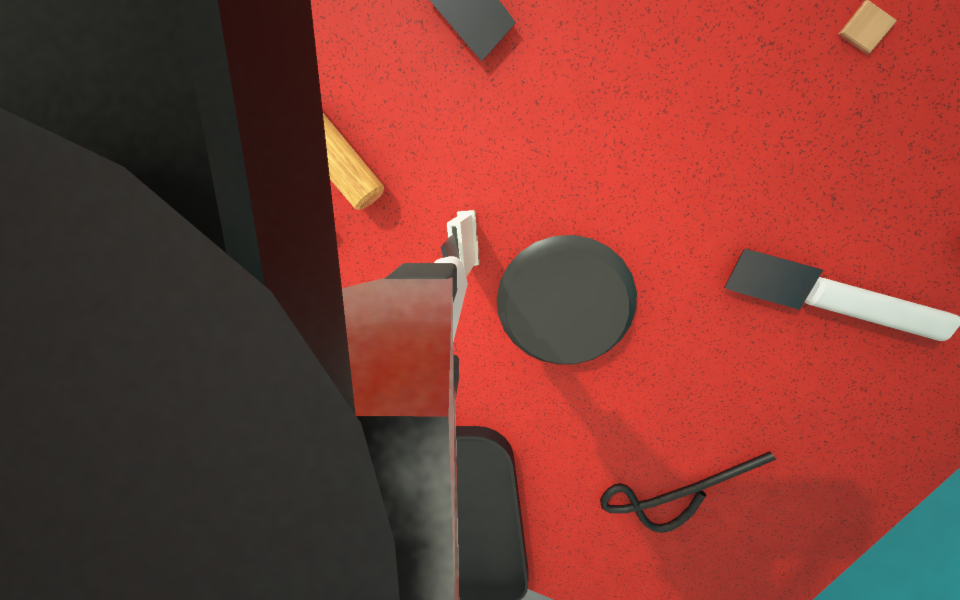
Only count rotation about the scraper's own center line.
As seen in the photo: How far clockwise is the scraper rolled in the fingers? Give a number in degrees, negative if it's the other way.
-13
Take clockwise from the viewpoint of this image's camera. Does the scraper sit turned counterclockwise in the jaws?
yes
